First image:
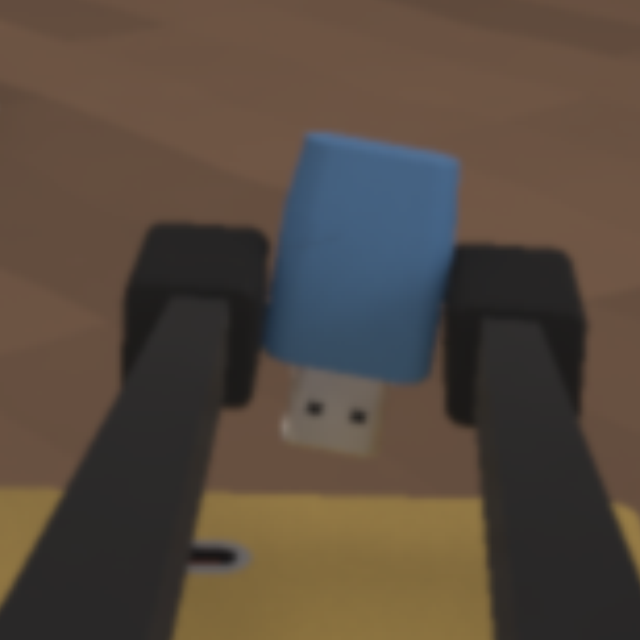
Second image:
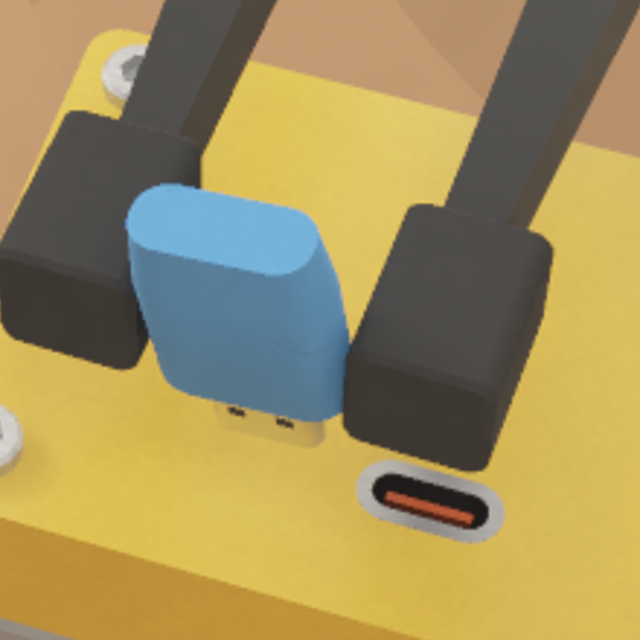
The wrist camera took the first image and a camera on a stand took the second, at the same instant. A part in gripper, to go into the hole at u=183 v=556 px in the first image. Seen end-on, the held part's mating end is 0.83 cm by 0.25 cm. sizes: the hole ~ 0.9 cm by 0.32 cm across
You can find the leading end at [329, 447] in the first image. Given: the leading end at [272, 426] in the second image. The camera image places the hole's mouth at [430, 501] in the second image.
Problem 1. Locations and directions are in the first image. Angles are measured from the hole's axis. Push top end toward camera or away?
toward
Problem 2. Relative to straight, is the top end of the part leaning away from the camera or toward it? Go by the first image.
It leans 6 degrees away from the camera.
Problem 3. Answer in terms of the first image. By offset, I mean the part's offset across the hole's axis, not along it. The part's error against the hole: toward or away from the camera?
Away
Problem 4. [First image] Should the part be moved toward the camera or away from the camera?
toward the camera
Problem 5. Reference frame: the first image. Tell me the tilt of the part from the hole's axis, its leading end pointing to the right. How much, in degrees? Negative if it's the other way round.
-9
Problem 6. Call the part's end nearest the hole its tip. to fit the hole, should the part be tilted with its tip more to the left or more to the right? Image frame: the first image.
right
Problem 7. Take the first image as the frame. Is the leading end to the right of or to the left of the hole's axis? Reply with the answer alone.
Right
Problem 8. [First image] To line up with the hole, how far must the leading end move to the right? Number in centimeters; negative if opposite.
-1.19
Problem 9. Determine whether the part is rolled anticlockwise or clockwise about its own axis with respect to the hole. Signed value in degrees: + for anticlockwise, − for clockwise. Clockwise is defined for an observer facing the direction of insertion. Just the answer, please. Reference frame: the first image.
-2
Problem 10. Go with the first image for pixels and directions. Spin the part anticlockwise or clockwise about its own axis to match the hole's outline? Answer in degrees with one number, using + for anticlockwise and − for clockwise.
2
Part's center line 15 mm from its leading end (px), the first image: [360, 270]
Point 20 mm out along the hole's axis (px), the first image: [186, 324]
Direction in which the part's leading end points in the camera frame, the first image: [-0.17, 0.98, 0.03]
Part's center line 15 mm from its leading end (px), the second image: [243, 315]
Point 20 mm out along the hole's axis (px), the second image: [458, 346]
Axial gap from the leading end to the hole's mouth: 0.85 cm
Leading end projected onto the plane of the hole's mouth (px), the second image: [266, 488]
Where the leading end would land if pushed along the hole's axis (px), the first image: [327, 543]
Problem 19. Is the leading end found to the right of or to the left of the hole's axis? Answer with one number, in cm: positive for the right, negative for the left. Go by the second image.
-1.22
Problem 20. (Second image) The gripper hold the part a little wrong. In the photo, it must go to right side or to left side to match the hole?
Right side
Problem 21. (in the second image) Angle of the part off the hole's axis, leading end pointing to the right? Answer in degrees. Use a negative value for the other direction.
10
